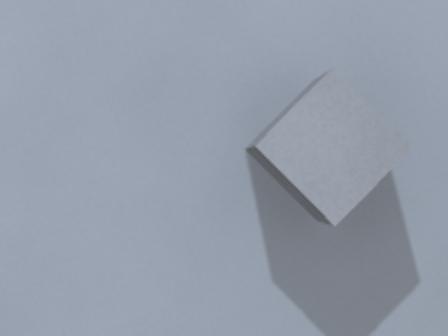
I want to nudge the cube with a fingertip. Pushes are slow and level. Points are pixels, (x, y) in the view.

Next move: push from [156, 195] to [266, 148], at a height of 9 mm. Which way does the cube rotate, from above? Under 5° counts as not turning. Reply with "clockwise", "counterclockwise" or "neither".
clockwise
